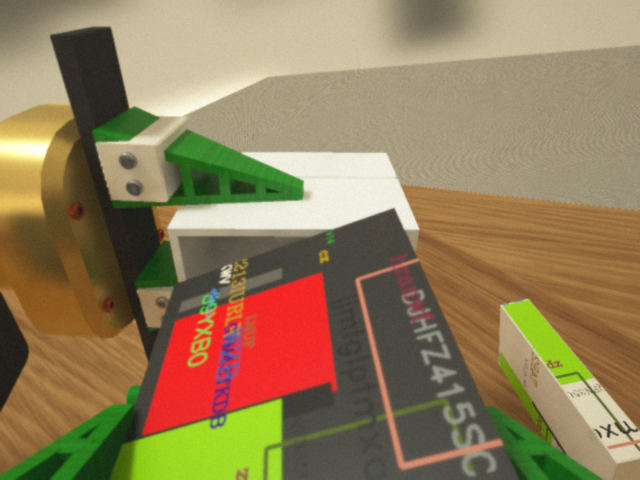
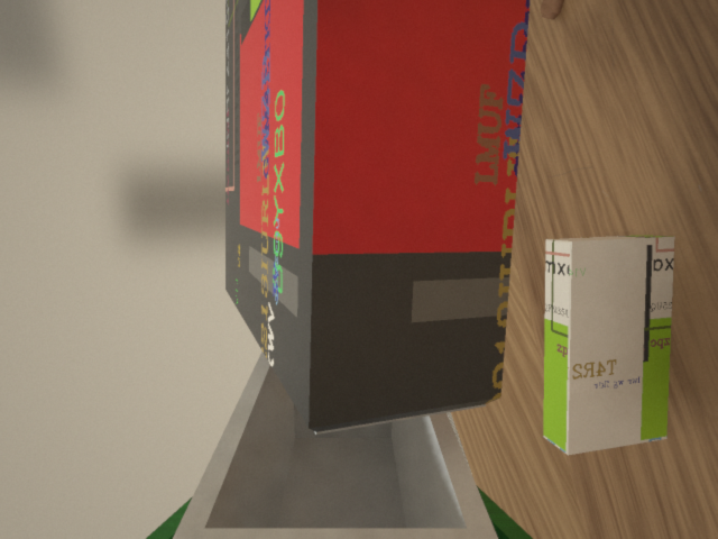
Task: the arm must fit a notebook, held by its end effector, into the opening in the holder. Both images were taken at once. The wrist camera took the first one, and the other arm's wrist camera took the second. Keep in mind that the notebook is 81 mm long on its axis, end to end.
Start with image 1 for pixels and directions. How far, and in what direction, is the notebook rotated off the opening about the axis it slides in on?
21 degrees counterclockwise
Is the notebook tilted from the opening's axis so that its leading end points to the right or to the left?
left
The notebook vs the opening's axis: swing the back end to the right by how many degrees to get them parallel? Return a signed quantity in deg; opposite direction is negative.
-4
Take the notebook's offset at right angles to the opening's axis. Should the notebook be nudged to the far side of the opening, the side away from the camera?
Yes
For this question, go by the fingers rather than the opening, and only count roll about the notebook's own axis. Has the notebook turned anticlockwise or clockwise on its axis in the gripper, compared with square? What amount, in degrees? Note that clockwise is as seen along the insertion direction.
anticlockwise, 21°
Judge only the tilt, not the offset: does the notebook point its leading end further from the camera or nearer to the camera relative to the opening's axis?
nearer
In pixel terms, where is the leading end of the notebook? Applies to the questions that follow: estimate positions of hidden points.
(294, 272)
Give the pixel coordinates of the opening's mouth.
(294, 269)
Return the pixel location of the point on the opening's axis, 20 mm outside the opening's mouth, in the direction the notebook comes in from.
(291, 319)
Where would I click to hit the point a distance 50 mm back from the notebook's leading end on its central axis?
(302, 466)
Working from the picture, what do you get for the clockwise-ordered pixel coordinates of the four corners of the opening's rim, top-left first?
(177, 235), (409, 236), (399, 300), (189, 299)
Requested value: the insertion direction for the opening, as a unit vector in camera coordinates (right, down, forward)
[0.00, -0.52, 0.85]
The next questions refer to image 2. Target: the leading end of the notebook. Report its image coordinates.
(315, 332)
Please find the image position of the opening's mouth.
(340, 371)
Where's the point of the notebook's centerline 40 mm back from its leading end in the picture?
(321, 61)
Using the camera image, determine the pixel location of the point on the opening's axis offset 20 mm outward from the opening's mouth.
(340, 244)
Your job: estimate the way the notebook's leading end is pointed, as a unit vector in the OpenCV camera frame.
[-0.03, 0.99, 0.12]
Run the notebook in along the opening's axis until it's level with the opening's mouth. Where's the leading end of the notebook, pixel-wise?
(315, 370)
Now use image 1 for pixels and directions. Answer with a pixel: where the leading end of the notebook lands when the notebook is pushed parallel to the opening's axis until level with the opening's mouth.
(295, 258)
